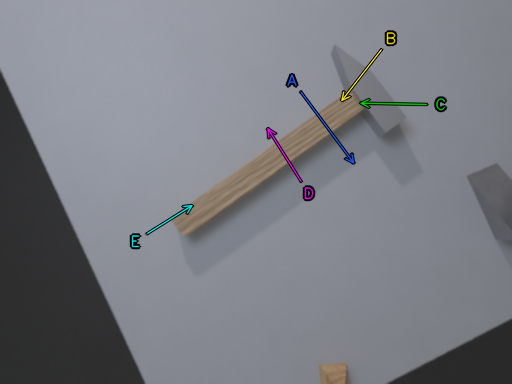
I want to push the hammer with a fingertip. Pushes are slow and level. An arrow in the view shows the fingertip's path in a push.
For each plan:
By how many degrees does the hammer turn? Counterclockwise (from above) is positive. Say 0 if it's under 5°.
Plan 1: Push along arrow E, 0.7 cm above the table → 0
